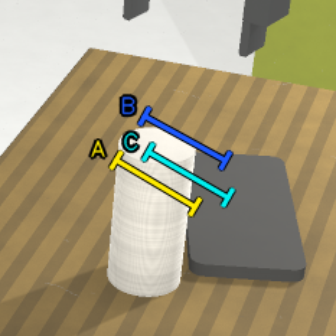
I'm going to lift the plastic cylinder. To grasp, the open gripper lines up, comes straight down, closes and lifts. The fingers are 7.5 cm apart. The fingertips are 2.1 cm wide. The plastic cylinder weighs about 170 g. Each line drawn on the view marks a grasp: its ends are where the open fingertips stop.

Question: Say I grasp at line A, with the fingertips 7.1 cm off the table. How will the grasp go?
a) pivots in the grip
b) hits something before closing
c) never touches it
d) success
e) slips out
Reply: d
